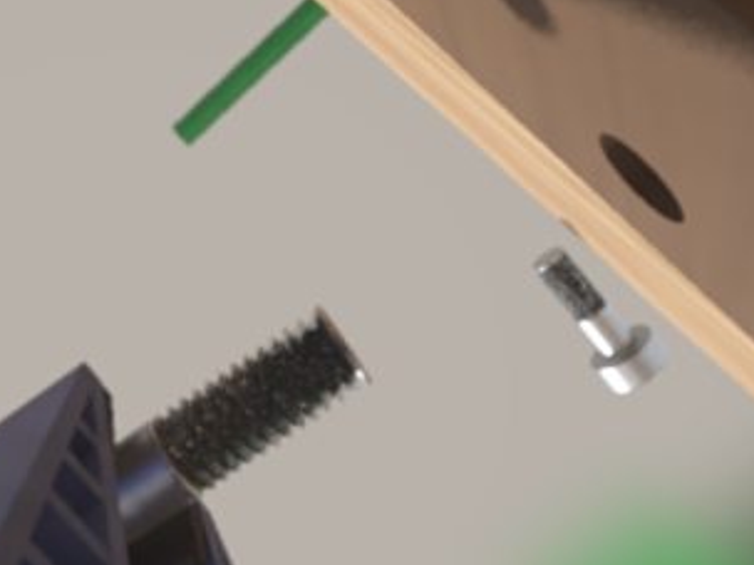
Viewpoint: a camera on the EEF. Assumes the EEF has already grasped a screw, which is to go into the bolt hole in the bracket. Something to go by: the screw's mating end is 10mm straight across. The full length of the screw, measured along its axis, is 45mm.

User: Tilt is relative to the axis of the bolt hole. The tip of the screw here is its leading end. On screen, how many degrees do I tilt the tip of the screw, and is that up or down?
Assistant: 6°, up
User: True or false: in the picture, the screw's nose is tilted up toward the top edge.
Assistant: False
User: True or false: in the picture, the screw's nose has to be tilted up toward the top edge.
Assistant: True
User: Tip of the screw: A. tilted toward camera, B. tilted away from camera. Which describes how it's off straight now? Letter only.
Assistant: B
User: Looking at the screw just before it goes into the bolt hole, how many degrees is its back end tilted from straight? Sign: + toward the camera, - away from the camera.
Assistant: +3°
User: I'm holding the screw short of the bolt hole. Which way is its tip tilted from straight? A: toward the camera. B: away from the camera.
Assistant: B
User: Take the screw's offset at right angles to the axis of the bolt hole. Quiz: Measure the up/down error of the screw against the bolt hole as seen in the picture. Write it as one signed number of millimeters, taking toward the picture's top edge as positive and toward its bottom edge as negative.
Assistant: +5.8 mm
